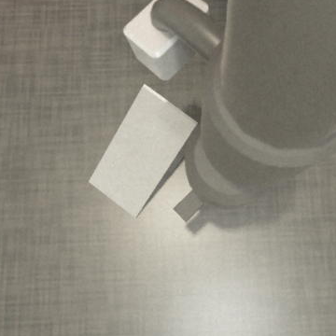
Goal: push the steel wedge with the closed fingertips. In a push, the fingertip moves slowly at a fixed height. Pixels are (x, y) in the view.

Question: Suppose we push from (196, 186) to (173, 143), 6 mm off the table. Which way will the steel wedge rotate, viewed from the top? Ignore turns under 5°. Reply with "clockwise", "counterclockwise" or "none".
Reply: counterclockwise
